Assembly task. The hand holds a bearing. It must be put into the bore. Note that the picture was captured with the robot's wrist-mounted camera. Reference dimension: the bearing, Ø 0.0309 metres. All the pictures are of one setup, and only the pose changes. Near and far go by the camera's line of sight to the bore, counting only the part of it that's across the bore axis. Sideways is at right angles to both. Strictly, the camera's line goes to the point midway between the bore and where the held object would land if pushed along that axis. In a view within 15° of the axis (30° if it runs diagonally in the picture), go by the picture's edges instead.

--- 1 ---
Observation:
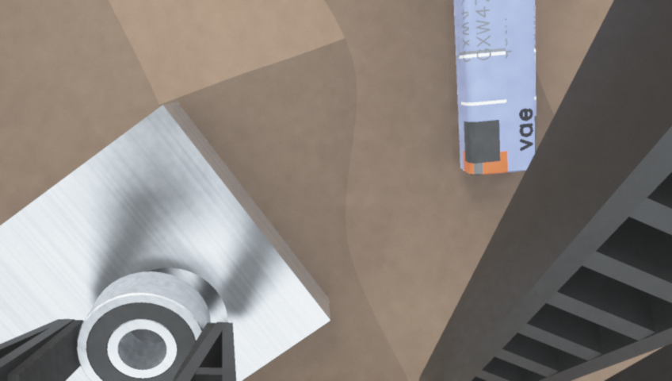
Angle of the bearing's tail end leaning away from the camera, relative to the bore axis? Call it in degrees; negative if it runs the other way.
1.7
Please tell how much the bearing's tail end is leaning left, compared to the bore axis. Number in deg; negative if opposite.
-6.9

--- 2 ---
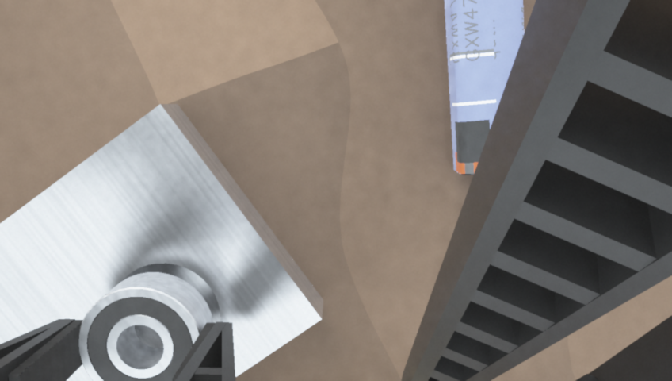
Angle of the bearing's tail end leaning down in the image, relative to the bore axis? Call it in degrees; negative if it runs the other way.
0.0
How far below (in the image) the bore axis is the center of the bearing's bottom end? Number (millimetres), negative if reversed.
0.0
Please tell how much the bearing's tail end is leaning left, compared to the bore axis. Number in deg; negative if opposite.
0.0

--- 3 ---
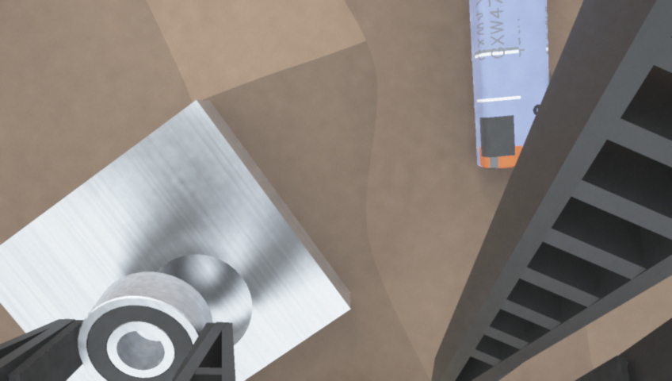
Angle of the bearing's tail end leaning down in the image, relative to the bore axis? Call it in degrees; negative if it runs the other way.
11.8
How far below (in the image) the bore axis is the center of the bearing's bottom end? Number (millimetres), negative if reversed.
-0.3
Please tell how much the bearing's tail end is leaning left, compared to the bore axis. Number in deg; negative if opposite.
-1.6

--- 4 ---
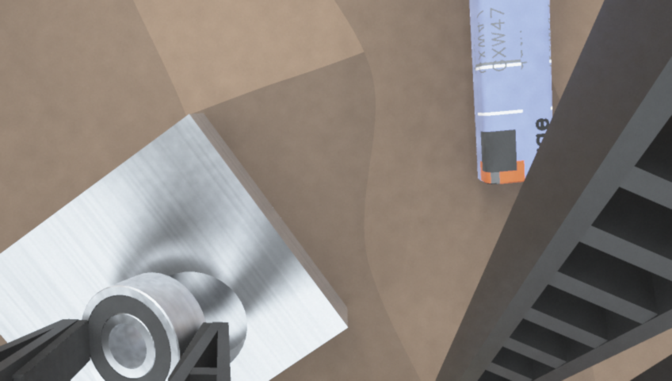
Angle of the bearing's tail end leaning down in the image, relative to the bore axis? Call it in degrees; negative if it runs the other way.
-1.4
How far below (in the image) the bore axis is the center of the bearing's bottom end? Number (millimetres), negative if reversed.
-2.5
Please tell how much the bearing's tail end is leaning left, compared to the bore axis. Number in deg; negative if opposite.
20.3

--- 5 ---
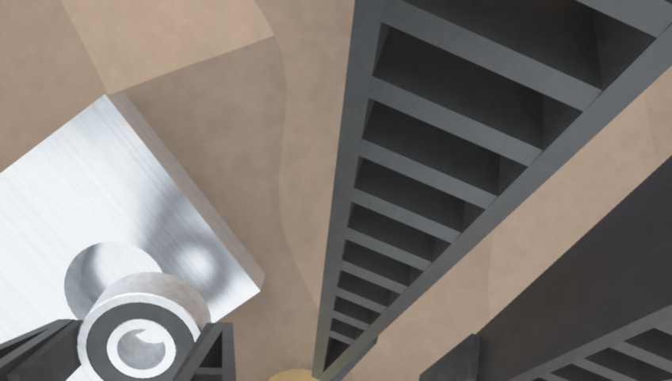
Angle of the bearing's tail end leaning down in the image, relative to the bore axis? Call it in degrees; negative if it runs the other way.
5.6
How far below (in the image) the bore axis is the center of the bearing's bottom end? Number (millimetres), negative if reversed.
1.0
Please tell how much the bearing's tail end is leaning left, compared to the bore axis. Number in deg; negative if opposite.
-3.6

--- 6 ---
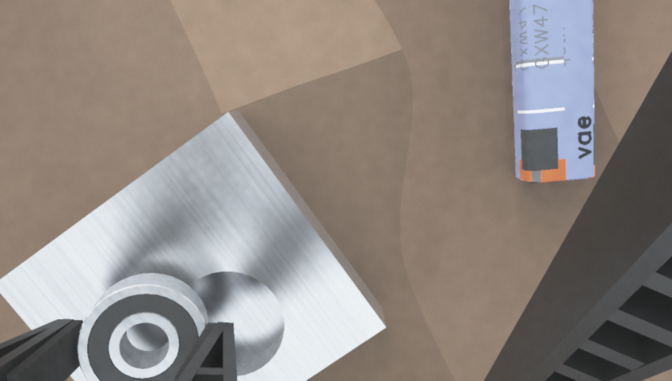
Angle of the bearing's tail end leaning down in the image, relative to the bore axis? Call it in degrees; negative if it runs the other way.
-4.3
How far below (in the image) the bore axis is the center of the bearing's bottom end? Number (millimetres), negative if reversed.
-1.5
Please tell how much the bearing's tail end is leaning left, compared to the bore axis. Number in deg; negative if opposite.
-13.6

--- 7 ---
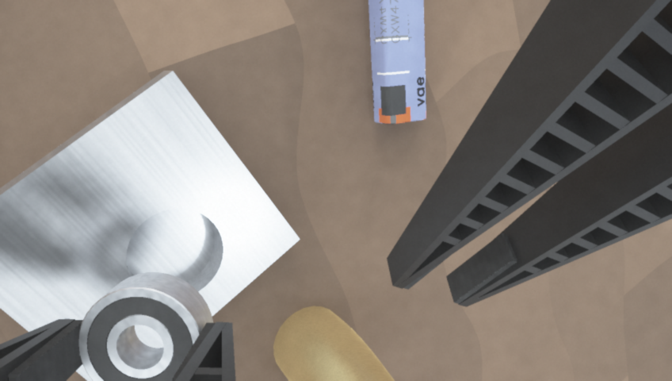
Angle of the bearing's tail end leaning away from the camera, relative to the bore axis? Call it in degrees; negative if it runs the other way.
-13.8
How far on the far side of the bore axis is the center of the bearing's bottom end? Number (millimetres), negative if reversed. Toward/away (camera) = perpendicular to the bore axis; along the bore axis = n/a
3.2
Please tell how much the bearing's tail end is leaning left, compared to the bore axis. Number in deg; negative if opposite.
24.3
